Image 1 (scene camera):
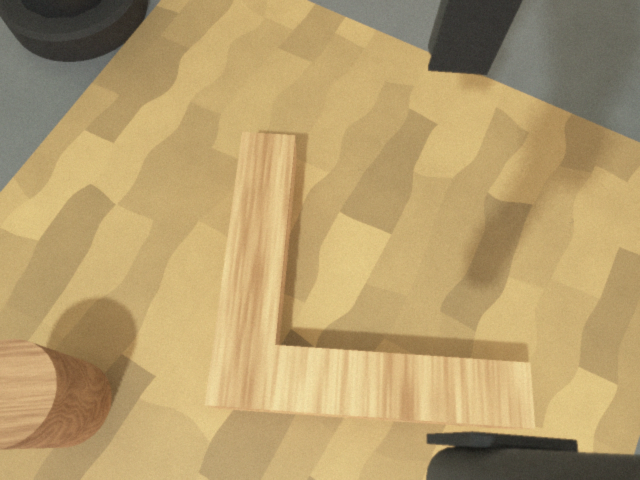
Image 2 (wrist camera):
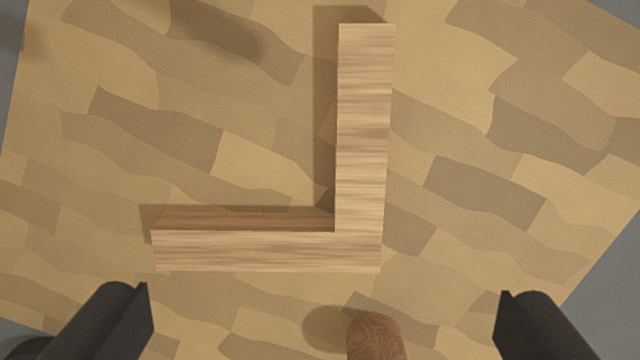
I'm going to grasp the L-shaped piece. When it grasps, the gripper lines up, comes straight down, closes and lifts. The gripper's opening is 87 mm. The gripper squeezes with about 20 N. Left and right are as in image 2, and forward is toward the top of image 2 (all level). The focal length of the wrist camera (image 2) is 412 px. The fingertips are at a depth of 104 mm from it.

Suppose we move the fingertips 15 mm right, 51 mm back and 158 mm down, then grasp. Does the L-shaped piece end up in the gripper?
No.

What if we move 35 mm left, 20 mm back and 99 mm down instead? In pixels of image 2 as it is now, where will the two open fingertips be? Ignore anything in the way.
(167, 210) and (342, 214)

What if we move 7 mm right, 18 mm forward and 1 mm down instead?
(171, 244) and (536, 252)

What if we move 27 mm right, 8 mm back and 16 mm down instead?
(268, 294) and (564, 300)

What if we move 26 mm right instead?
(255, 307) and (601, 315)

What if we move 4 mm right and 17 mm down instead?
(188, 268) and (487, 275)

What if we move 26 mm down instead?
(185, 252) and (463, 258)
